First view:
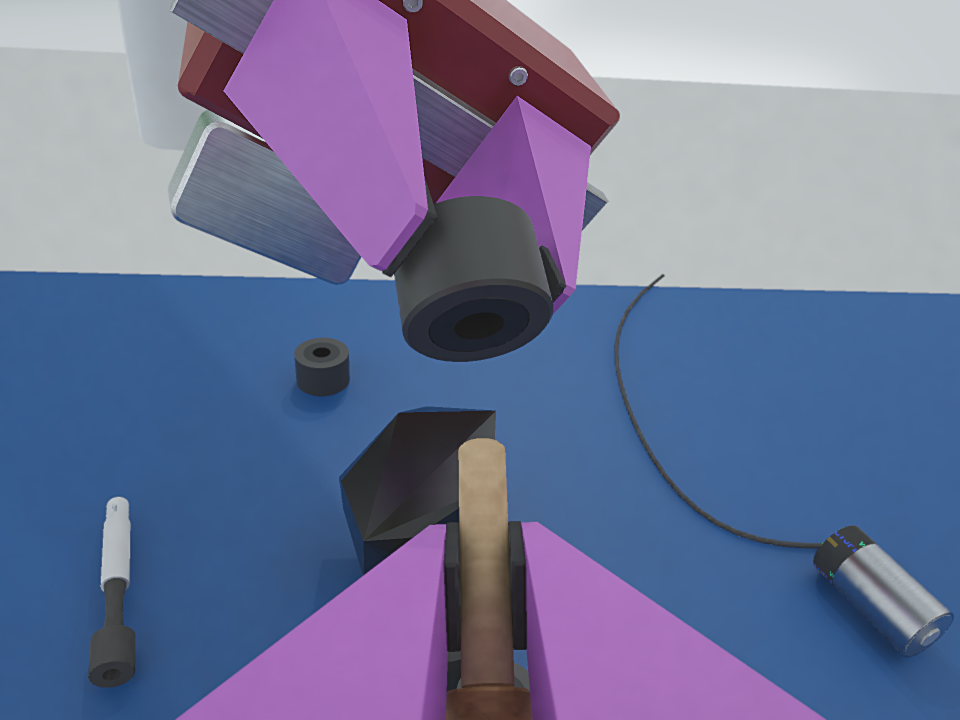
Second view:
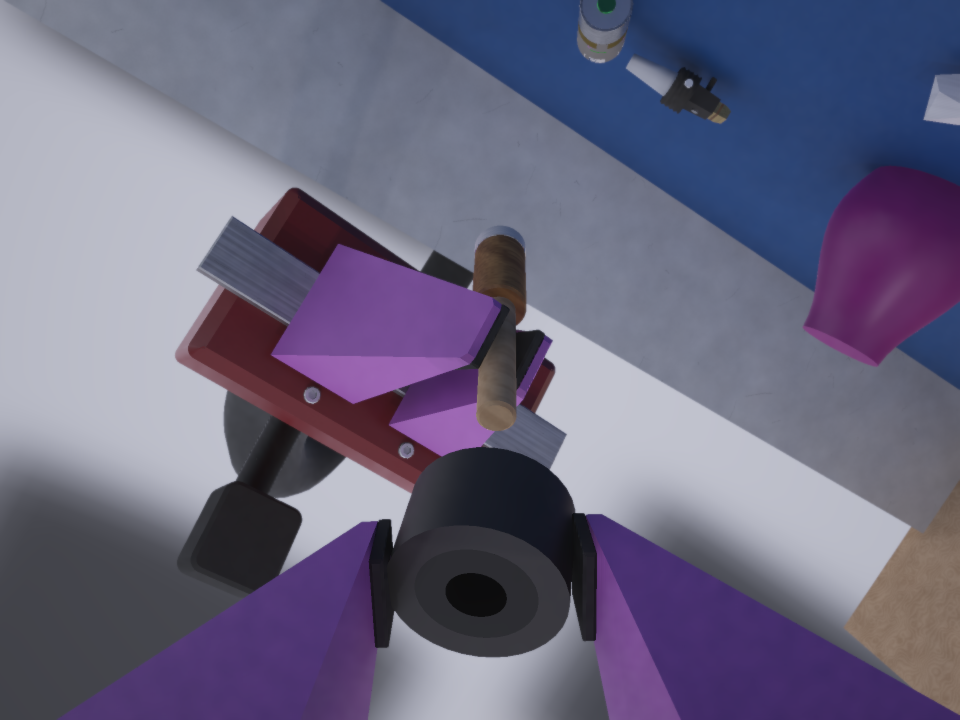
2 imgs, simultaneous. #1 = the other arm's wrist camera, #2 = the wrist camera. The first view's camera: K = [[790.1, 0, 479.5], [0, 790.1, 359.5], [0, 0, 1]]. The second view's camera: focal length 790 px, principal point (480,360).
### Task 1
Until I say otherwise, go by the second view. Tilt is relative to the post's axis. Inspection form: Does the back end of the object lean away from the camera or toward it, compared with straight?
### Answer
The back end leans 5° toward the camera.

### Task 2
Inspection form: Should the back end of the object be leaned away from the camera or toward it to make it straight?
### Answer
The back end should be leaned 5° away from the camera.

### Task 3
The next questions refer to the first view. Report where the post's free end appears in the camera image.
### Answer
(481,445)

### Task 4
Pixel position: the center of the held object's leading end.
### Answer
(479,326)

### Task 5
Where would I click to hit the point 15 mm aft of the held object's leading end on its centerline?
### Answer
(466,263)

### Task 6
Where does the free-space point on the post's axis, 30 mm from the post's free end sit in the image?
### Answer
(478,304)

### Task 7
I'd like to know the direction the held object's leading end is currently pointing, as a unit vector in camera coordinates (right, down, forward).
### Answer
[0.17, 0.87, -0.47]

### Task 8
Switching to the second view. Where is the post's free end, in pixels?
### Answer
(496,418)

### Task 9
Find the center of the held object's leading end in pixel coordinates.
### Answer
(493,510)

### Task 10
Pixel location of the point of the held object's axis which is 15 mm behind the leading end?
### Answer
(480,572)

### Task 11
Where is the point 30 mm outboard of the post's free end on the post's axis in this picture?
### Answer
(493,531)

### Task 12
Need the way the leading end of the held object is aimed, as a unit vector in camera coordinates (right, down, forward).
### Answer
[0.15, -0.52, 0.84]

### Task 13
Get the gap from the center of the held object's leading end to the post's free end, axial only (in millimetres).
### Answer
24.7 mm

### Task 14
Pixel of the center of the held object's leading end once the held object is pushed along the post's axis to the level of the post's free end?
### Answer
(495,419)

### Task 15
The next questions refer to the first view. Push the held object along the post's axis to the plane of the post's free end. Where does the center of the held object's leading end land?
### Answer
(482,444)
